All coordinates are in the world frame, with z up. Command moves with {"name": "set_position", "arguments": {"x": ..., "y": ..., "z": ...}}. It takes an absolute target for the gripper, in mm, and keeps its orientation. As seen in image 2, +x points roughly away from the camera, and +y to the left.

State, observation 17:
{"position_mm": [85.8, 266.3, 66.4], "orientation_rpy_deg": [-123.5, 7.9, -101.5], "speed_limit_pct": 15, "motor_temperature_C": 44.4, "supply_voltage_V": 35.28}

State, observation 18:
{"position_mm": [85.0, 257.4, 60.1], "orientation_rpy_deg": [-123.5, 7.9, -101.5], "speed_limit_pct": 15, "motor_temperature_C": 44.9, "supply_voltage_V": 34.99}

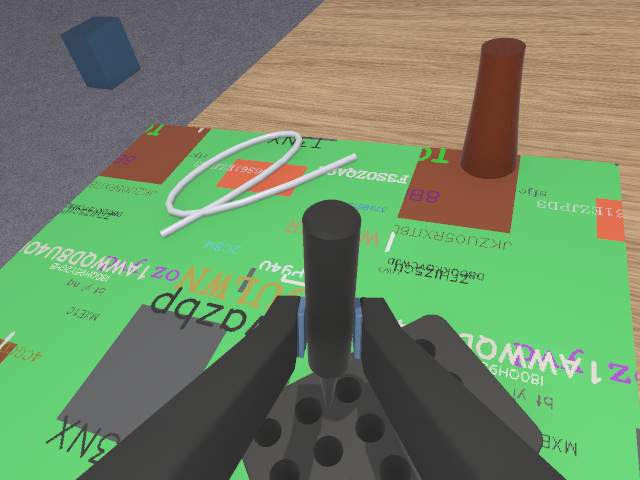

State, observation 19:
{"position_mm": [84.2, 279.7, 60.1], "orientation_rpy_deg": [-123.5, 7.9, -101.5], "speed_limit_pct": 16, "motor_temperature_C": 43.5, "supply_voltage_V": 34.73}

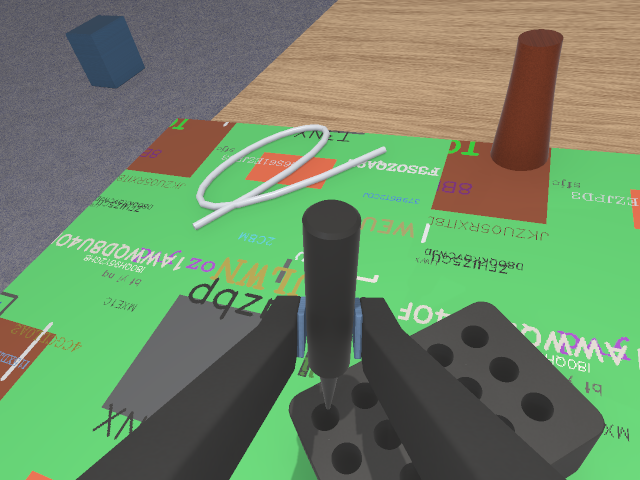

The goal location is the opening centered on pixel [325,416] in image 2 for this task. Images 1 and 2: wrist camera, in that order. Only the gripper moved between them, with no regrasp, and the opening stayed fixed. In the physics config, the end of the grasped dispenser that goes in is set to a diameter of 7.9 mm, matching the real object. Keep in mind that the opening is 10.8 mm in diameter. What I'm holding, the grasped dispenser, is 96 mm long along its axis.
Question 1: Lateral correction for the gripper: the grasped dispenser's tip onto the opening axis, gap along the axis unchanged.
{"name": "set_position", "arguments": {"x": 82.5, "y": 281.5, "z": 60.1}}
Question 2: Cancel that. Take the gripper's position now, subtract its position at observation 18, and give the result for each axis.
[-0.8, 22.3, 0.0]
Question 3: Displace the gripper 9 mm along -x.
{"name": "set_position", "arguments": {"x": 75.2, "y": 279.7, "z": 60.1}}
